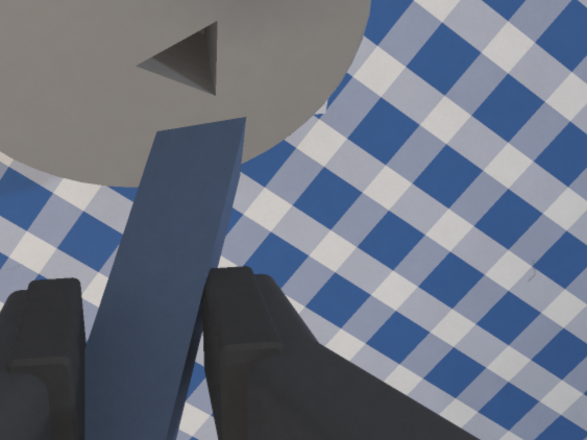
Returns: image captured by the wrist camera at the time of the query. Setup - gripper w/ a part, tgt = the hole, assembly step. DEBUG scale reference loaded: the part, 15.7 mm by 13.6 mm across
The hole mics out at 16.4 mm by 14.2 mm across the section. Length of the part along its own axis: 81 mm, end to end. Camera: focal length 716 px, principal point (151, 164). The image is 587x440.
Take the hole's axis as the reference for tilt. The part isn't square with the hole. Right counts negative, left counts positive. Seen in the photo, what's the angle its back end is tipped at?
20.4°
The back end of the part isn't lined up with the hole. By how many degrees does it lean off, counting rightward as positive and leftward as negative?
-20.4°
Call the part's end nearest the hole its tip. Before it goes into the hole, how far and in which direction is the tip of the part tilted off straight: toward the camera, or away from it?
8.1° toward the camera
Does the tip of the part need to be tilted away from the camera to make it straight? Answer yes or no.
yes
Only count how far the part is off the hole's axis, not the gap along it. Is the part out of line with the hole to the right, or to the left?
right
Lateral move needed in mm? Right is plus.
-1.7 mm
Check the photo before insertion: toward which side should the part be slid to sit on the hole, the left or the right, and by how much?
The left, 1.7 mm
